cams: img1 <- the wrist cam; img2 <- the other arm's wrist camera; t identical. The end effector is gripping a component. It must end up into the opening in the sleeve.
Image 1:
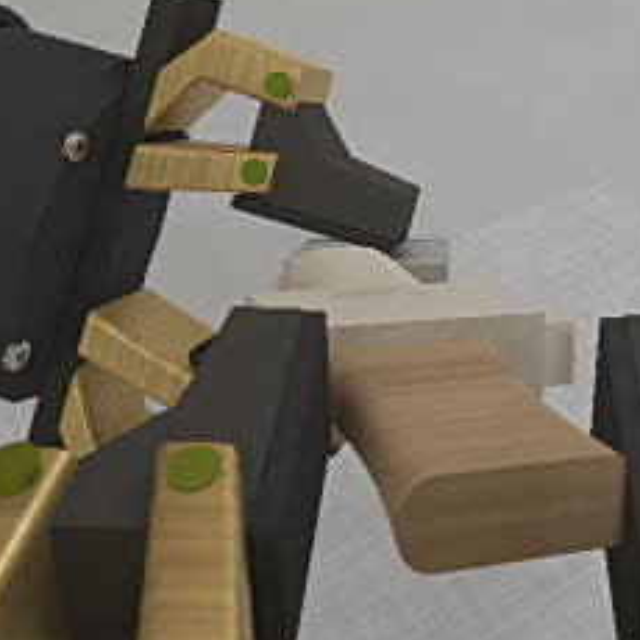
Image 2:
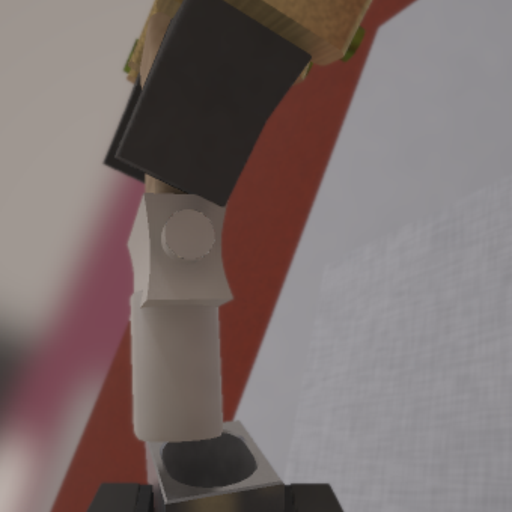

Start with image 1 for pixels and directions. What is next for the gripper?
Tilt the component's back end 20° left and 4° up in the image, pivoting on its tip. Move the component 3 mm right and 6 mm down in the image. Then push it straight in.
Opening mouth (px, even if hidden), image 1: (364, 327)
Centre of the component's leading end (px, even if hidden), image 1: (338, 295)
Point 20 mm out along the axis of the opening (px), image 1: (350, 358)
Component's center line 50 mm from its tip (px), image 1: (440, 414)
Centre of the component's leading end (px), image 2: (177, 434)
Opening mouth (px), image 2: (208, 454)
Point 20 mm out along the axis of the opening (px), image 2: (204, 355)
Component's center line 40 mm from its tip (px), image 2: (170, 216)
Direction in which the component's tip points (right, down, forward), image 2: [0.04, 0.99, -0.10]
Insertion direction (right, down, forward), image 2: [0.03, 0.97, 0.25]
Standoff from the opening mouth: 7 mm
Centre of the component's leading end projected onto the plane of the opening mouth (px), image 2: (179, 468)
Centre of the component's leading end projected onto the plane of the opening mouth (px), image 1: (343, 287)
